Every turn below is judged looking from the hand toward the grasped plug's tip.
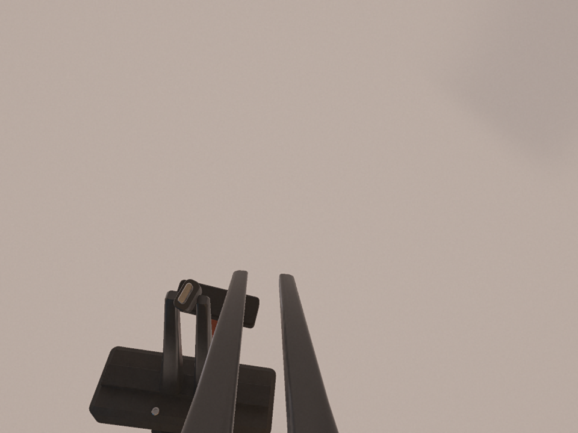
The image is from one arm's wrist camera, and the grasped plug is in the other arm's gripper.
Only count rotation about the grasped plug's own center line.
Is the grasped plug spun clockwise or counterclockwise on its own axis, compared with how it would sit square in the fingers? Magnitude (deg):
counterclockwise, 18°

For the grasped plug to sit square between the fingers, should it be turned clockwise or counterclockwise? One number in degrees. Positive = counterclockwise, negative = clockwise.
-18
